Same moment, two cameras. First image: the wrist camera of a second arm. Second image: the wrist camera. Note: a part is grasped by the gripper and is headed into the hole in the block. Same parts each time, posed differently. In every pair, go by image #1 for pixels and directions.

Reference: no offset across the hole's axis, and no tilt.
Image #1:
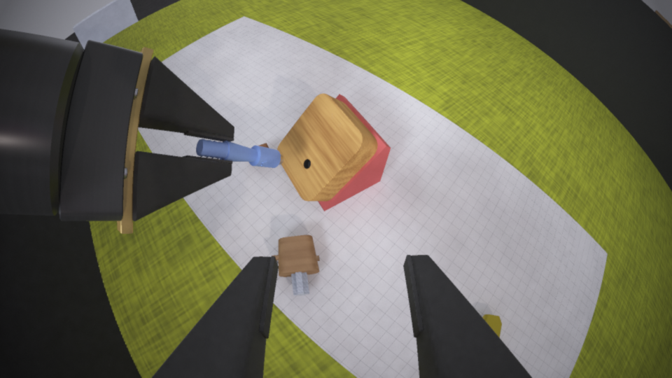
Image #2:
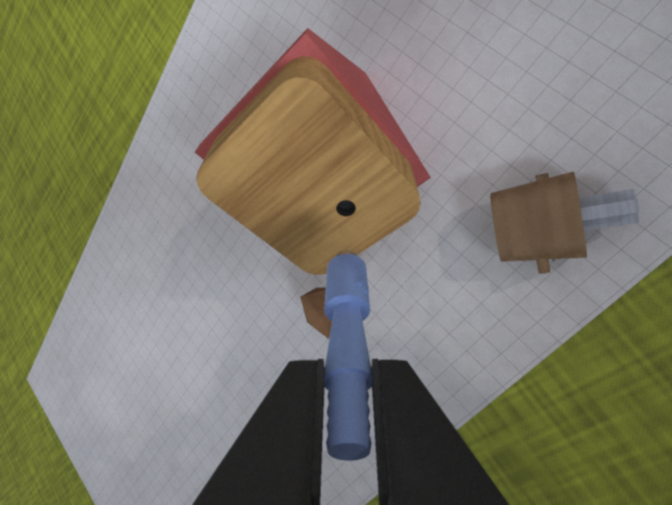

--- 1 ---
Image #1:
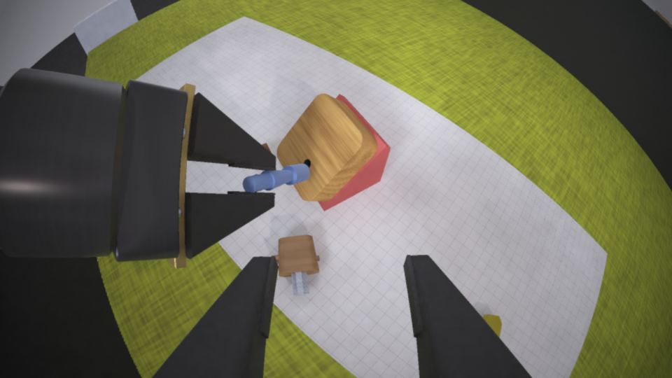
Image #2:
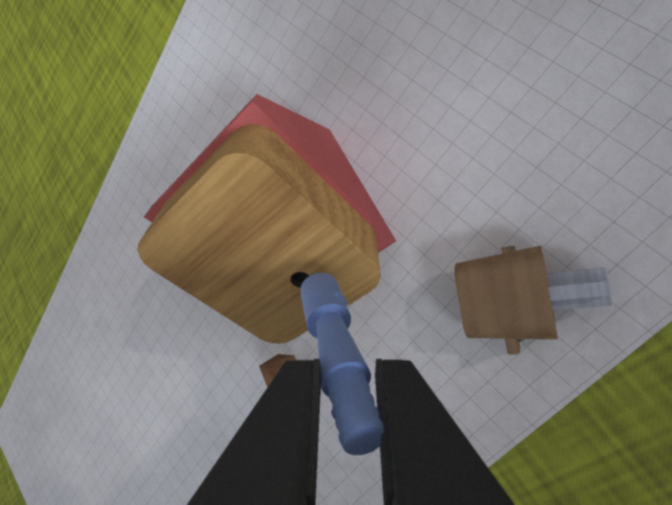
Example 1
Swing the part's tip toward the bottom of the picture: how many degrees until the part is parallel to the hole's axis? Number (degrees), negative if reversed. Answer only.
11
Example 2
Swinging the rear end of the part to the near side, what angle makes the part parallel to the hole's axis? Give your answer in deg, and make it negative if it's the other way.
-11
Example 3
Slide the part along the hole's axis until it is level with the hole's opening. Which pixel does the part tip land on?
(311, 171)

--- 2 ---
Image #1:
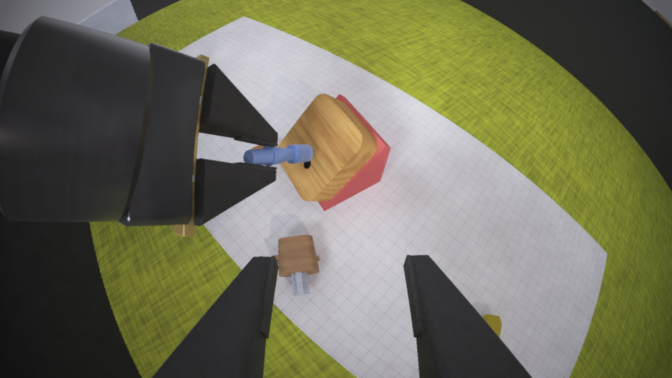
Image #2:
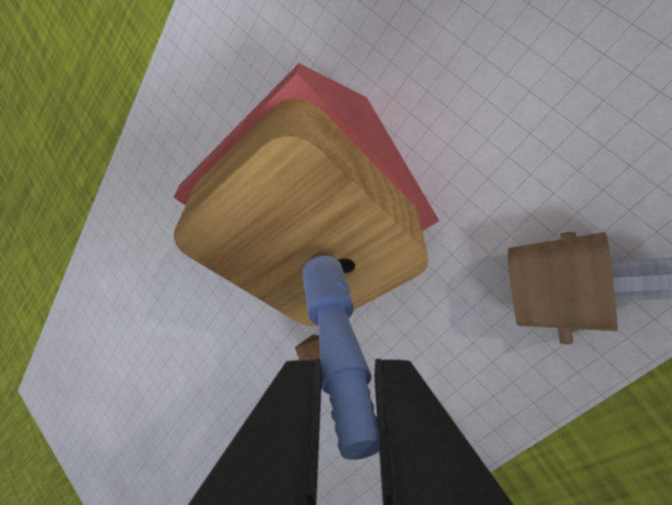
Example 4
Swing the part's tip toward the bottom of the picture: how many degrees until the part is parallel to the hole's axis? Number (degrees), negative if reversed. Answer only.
10
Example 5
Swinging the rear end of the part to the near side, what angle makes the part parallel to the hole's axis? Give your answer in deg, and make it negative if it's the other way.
-6
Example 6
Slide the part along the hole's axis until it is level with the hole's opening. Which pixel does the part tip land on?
(312, 153)

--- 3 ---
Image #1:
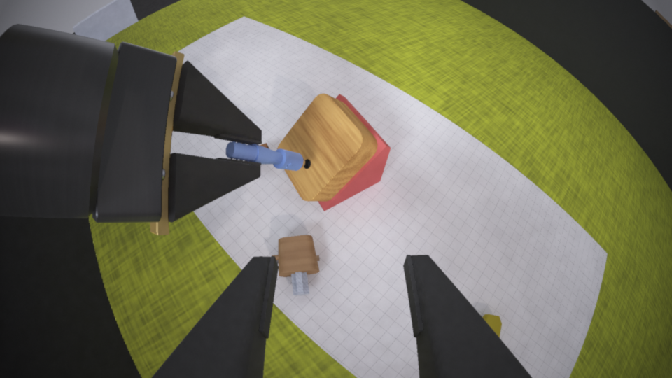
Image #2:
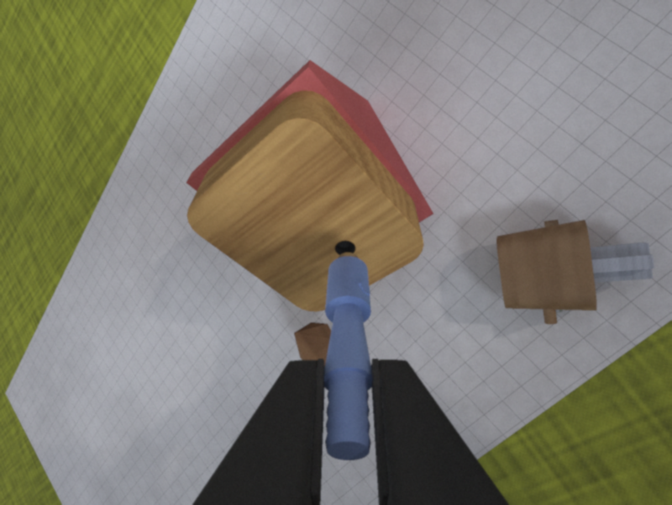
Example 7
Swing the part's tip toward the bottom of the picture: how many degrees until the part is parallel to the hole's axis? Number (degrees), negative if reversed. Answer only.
-1
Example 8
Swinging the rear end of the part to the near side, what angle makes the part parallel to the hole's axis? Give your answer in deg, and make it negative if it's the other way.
-1
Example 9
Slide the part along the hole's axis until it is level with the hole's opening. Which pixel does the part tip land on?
(312, 164)

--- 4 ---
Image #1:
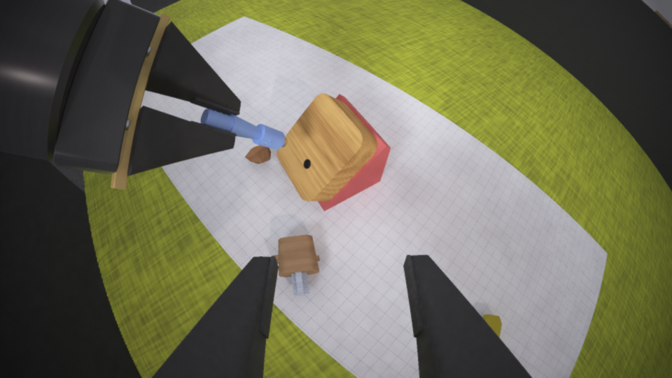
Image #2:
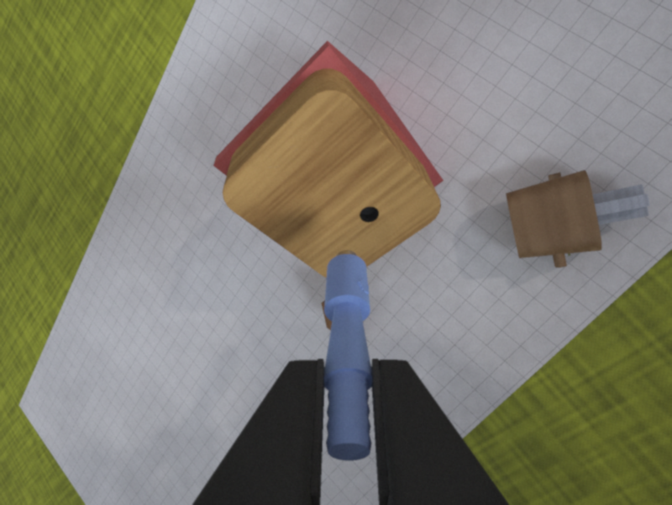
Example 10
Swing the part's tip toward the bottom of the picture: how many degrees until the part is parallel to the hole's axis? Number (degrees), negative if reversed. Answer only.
-4
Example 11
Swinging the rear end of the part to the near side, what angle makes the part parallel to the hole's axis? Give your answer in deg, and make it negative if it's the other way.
1
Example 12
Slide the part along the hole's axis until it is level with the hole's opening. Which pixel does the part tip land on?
(311, 148)
